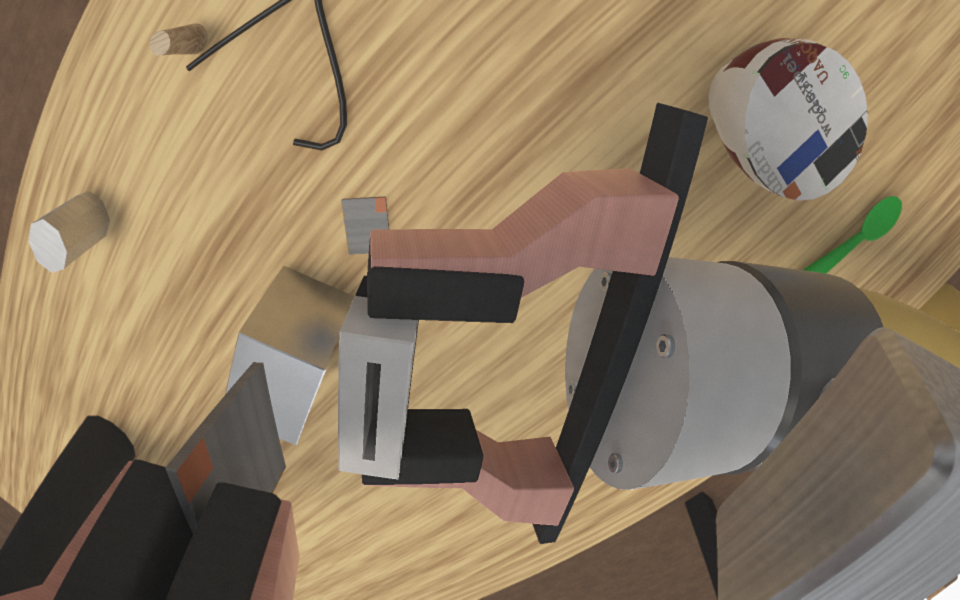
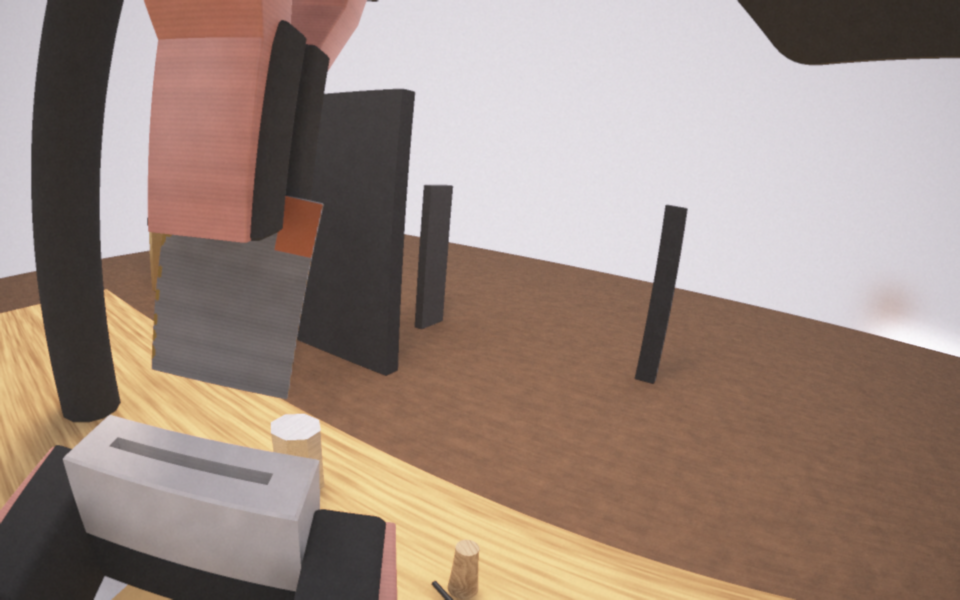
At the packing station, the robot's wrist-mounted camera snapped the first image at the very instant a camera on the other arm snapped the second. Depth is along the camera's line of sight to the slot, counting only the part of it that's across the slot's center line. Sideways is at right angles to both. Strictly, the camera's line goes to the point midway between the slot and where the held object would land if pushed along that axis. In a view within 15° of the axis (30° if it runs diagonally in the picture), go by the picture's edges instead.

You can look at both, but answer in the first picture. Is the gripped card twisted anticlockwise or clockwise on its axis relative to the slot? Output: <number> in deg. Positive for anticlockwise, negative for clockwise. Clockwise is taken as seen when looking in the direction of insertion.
9
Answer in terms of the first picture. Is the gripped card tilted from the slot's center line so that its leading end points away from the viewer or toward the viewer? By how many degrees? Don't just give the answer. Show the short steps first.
If it were straight, the gripped card would be seen about 46° from end-on
It's seen about 41° from end-on
Its tail end leans 46 - 41 = 5° toward the viewer, so its leading end points away from the viewer
Final answer: away, 5°
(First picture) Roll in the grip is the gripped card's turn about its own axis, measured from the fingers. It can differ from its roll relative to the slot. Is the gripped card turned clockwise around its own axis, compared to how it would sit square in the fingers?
no
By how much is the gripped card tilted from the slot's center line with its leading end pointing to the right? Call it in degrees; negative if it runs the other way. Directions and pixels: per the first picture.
5
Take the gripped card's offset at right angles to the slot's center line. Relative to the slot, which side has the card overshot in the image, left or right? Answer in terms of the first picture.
Left
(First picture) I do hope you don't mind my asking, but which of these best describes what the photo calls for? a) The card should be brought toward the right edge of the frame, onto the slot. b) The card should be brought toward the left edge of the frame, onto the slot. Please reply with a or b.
a
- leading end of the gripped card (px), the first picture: (270,417)
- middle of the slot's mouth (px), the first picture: (370,415)
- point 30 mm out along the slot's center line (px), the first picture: (342,547)
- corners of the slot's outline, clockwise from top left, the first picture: (366,361), (381,364), (374,461), (362,459)
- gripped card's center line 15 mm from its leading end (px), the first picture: (239,464)
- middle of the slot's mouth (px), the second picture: (185,461)
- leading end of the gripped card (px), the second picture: (218,383)
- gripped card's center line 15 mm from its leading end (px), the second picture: (227,296)
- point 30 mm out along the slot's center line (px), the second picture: (170,231)
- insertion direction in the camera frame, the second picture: [-0.15, 0.95, 0.27]
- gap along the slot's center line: 1.7 mm
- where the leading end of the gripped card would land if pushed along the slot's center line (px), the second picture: (219,391)
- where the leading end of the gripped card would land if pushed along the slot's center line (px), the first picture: (272,411)
